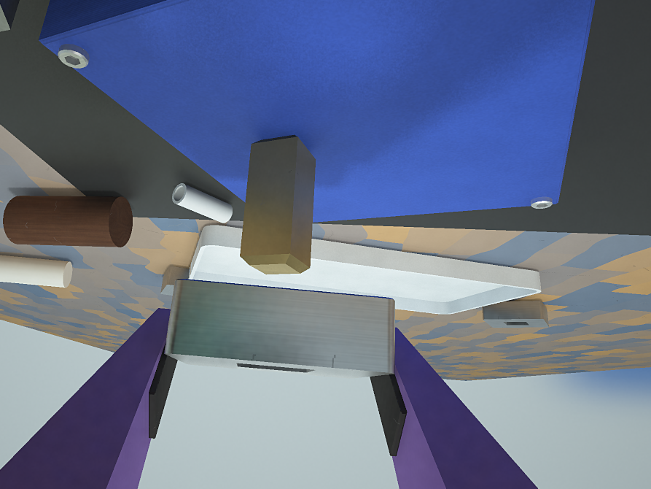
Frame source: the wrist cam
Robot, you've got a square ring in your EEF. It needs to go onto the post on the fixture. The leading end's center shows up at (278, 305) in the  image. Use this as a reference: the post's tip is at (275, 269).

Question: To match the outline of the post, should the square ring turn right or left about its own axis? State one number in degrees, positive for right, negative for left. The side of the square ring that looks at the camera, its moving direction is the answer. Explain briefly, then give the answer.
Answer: Across its leading end, its midline runs from (185, 297) to (370, 314)
Matched to the post, that would run from (200, 305) to (370, 306)
So it's rolled about 28° right
=> -28

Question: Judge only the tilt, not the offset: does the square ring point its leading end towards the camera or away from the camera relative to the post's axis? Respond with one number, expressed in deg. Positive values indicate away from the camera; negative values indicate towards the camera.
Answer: 0

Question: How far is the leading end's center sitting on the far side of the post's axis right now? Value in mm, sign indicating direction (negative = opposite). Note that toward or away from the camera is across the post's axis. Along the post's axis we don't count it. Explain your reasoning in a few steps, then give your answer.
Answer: Leading end at (278, 305), post at (275, 269)
Gap along the axis ≈ 11.1 mm
Pushed straight on, it lands at (281, 262)
Its miss has a component of 7.7 px towards the camera
Scale that way ≈ 0.94 px/mm
Offset = 7.7 / 0.94 = 8.2 mm
=> -8.2

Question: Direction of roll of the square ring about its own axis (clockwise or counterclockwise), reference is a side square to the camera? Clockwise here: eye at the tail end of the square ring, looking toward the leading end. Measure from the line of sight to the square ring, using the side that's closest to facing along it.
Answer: Clockwise
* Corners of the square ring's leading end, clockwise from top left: (173, 277), (397, 297), (352, 325), (194, 311)
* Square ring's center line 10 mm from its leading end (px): (275, 347)
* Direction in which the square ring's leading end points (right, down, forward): [0.08, -0.94, 0.33]
